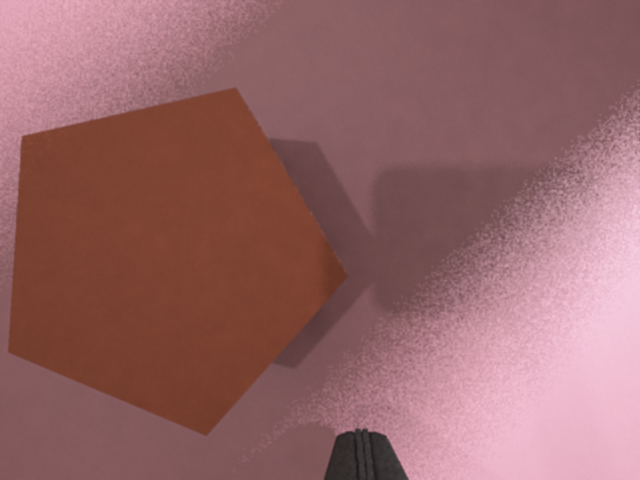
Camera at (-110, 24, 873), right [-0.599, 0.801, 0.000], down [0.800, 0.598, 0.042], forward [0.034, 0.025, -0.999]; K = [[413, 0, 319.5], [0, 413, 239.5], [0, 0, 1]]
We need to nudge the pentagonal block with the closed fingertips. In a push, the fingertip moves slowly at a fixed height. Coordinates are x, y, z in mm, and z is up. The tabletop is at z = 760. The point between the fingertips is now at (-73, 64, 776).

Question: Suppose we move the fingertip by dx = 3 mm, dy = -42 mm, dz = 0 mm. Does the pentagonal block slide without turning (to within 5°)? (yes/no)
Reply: no

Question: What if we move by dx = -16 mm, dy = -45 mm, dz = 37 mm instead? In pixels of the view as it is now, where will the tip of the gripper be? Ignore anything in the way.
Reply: (203, 309)

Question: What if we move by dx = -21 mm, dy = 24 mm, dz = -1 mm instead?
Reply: (491, 433)

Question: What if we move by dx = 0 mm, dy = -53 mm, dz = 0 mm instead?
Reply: (179, 312)

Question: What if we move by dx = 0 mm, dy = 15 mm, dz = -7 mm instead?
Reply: (404, 464)

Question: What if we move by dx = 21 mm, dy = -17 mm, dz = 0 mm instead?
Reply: (251, 472)
